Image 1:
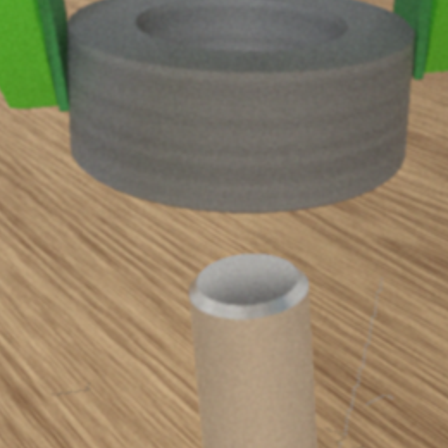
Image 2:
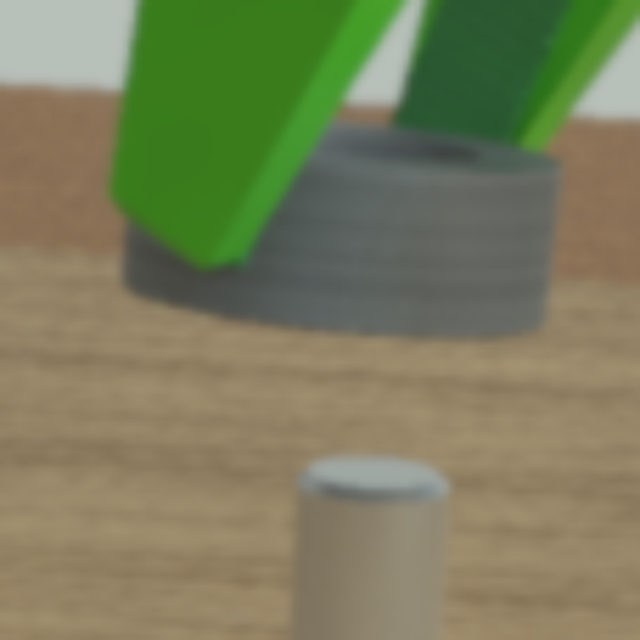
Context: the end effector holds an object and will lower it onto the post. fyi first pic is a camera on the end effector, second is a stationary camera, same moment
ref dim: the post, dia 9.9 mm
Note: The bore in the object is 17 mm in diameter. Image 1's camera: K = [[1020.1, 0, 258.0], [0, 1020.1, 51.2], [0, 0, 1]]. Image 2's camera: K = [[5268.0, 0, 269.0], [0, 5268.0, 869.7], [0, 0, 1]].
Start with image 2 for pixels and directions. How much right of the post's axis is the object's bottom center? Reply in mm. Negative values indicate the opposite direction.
-3.2

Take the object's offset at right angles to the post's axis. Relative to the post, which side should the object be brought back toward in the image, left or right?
Right

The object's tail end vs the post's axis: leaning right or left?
right

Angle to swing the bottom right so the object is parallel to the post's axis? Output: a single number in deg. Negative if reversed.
2.6

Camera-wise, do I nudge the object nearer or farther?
nearer

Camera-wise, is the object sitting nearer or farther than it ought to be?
farther

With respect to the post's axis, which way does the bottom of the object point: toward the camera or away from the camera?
toward

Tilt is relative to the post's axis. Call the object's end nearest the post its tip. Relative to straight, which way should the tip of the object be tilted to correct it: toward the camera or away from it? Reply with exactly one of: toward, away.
away
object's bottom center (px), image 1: (238, 144)
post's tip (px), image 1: (247, 278)
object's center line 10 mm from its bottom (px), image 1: (241, 27)
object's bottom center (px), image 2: (333, 305)
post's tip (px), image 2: (374, 472)
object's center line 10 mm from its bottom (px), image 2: (348, 149)
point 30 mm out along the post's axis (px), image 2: (399, 5)
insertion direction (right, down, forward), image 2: [-0.05, 0.95, 0.31]
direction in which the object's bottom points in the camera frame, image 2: [-0.09, 0.97, 0.23]
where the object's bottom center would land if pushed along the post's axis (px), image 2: (325, 461)
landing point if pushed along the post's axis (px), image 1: (246, 255)
